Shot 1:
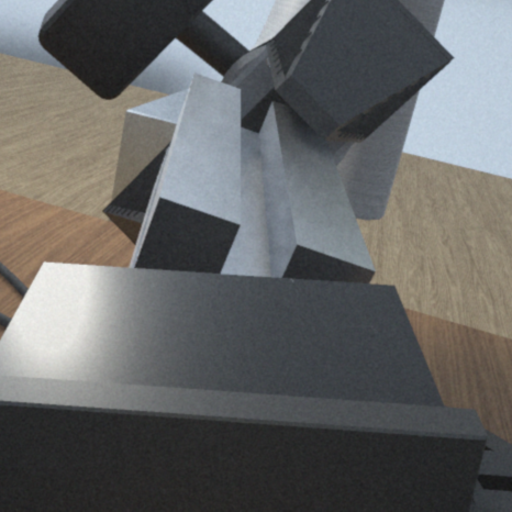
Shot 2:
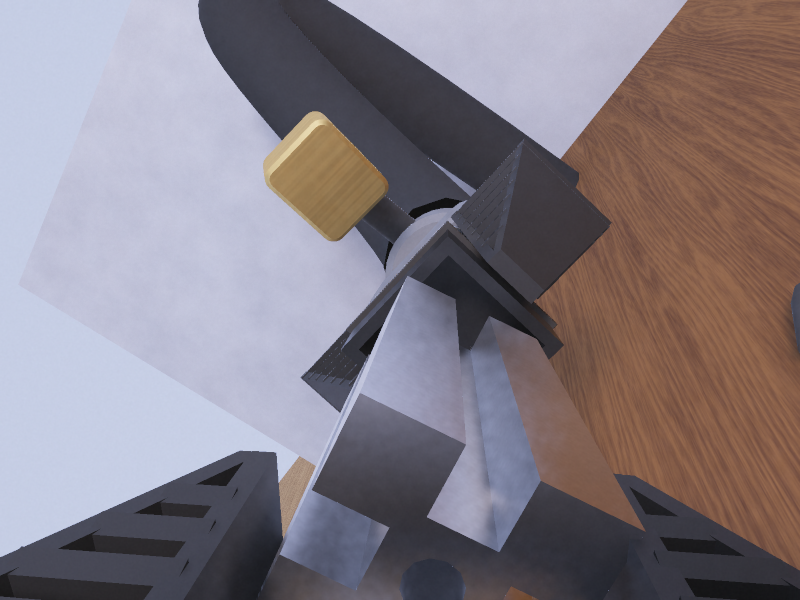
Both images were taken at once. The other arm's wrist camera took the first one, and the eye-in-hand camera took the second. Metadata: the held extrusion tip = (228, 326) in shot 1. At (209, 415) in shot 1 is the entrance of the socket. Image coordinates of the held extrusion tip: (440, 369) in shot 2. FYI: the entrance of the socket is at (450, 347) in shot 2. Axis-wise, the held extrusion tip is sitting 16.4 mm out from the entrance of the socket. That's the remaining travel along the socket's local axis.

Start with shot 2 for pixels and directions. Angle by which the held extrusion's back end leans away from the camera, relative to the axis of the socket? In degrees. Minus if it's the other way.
0

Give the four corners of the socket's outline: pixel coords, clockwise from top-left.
(448, 255), (545, 345), (453, 435), (358, 349)

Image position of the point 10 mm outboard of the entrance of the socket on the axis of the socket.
(451, 359)

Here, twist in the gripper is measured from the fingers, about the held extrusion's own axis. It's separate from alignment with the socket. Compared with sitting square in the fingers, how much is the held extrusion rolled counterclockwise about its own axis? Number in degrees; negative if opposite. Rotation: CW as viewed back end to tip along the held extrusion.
-24

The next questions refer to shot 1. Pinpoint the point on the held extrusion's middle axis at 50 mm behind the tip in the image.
(232, 190)

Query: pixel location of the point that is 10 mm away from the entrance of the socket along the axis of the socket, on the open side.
(212, 363)

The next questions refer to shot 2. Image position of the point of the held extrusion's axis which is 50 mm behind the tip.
(436, 478)

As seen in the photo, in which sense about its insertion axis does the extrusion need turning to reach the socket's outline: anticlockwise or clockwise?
clockwise

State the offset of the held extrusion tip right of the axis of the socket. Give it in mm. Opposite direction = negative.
-2.4

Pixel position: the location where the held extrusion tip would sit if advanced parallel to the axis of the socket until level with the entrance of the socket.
(440, 349)

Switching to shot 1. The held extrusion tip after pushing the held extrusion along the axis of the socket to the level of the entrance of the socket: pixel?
(226, 406)
